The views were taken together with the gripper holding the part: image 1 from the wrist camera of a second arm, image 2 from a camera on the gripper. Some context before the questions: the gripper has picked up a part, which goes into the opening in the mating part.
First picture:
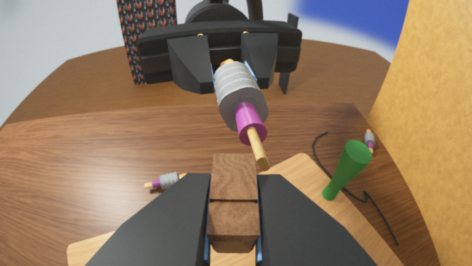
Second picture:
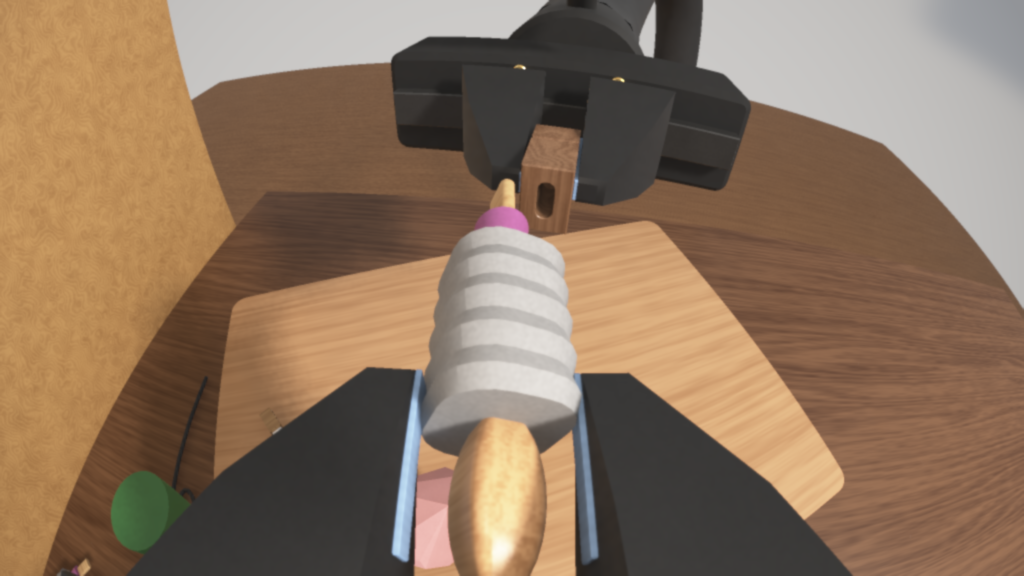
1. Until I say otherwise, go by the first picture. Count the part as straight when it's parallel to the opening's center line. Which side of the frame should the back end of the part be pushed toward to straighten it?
Right

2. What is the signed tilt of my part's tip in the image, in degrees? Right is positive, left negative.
11°

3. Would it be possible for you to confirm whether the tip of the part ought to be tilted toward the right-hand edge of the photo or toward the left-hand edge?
It ought to be tilted toward the left-hand edge.

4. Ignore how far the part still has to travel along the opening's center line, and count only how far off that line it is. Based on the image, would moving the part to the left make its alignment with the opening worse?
No

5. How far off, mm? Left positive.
-10.7 mm
